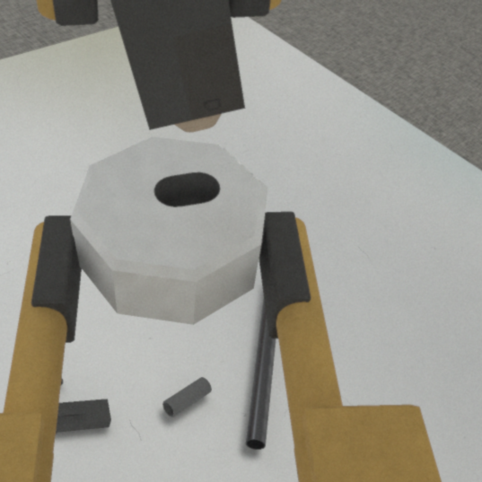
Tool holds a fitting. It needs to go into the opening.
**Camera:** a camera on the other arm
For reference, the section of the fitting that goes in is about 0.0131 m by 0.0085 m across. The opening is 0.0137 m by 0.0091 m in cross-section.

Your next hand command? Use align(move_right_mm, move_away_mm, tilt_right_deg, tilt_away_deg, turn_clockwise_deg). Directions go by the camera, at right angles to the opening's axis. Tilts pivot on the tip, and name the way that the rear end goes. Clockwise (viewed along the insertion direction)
align(-1.9, -6.2, 12, -1, -7)
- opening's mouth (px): (187, 189)
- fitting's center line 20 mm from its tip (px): (178, 32)
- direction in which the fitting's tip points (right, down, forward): [0.20, 0.62, 0.76]
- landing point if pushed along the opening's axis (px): (197, 168)
